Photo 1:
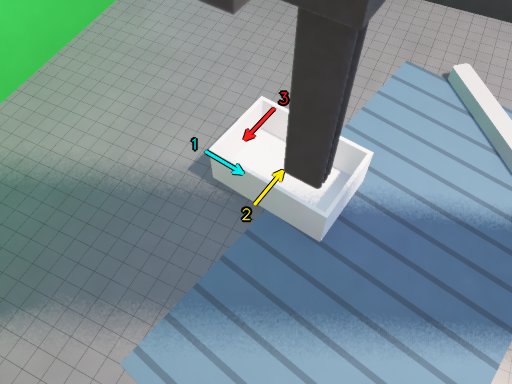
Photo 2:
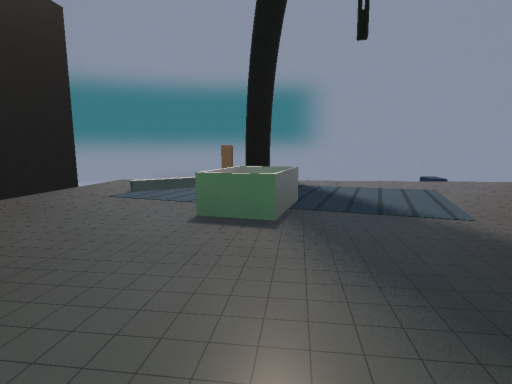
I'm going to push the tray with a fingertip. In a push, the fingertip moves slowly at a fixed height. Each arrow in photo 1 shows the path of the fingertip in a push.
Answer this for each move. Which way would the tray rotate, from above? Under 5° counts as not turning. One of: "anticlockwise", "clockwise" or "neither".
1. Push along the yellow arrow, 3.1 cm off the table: neither
